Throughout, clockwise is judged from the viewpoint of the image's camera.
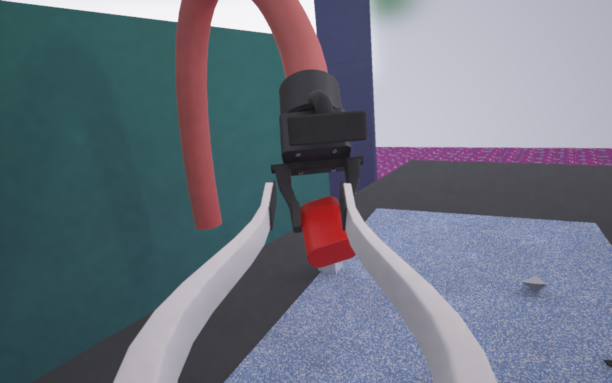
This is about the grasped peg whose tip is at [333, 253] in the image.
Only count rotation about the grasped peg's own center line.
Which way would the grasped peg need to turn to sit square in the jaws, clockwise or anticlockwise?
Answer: clockwise
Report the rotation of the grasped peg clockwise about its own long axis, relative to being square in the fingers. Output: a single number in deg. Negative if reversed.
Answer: -12
